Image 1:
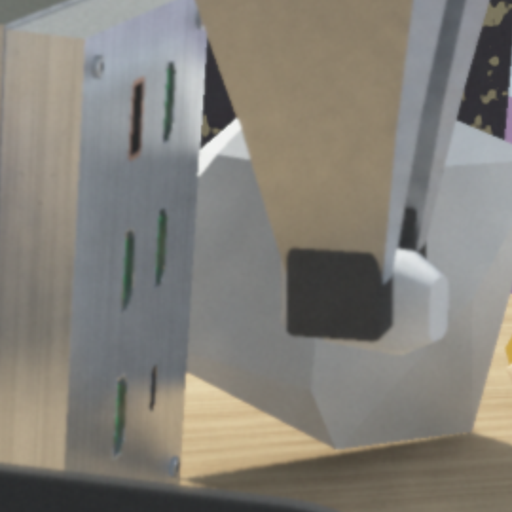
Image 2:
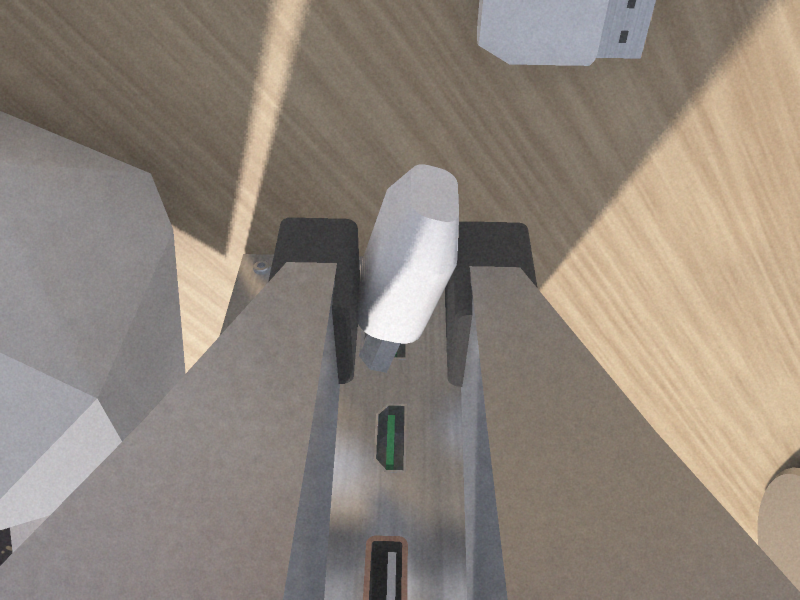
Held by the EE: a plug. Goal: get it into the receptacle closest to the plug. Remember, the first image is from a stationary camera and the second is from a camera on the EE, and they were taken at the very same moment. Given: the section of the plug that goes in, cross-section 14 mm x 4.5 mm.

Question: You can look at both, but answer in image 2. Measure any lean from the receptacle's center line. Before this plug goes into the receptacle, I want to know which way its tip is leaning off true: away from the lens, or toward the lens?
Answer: Away from the lens
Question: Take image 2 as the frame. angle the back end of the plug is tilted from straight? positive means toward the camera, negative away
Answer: +4°
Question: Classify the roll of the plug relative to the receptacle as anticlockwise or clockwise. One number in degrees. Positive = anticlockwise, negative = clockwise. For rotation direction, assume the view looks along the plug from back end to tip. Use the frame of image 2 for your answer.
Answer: 0
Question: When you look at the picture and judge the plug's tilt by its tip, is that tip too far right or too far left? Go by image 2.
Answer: The tip is too far left.
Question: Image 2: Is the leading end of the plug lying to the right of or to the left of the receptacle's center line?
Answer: left
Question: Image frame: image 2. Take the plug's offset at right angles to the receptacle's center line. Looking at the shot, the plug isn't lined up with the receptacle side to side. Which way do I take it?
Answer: Right
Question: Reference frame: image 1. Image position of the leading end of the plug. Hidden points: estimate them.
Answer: (287, 283)
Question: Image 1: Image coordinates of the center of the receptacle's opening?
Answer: (128, 269)
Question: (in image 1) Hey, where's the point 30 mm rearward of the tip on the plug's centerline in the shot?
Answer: (438, 308)
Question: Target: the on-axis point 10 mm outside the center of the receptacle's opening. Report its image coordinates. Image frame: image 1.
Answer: (182, 277)
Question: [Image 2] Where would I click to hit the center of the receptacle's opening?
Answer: (390, 436)
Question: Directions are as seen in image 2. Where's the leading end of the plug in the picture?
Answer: (374, 335)
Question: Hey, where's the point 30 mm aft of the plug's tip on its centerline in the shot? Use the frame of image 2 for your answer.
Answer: (434, 192)
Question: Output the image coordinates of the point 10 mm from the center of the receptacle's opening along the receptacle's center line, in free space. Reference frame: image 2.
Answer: (390, 403)
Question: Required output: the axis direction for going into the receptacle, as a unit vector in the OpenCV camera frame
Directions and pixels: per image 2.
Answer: [-0.01, 0.73, 0.69]
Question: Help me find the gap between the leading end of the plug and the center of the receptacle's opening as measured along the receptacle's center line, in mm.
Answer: 28.4 mm
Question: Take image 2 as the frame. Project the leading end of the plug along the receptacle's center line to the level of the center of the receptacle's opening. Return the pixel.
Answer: (376, 439)
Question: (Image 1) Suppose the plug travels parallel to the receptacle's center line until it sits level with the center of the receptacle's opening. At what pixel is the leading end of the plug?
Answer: (133, 261)
